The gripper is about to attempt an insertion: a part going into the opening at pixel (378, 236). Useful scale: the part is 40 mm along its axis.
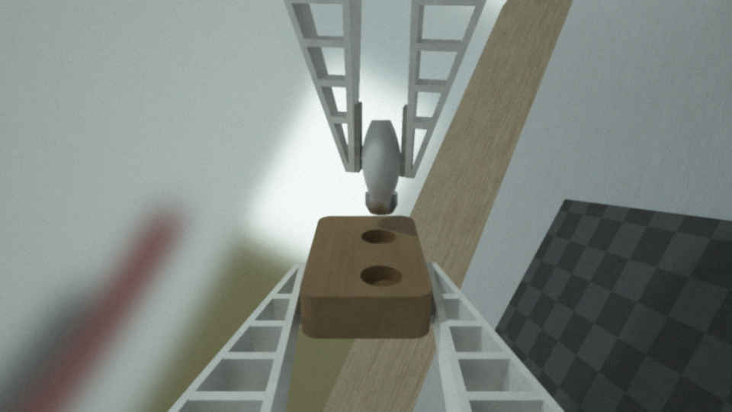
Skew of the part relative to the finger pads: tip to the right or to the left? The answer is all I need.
Right
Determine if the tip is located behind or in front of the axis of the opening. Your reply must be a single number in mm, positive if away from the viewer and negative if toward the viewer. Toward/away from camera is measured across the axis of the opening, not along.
+12.4
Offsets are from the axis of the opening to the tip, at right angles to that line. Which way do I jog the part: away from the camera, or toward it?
toward
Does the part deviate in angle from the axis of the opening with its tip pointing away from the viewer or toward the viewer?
Toward
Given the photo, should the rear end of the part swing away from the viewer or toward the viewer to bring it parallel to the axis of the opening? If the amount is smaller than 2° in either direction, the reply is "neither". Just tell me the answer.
Toward
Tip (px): (381, 212)
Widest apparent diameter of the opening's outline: 35 px
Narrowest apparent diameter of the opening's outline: 14 px
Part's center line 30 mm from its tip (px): (381, 143)
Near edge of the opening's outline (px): (378, 243)
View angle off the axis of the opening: 66°
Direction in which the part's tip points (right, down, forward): [0.01, 0.97, 0.23]
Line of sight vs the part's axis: 76°
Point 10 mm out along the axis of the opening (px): (379, 213)
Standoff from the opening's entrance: 5.9 mm
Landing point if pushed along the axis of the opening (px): (381, 224)
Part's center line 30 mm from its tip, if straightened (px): (382, 144)
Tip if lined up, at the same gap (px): (379, 223)
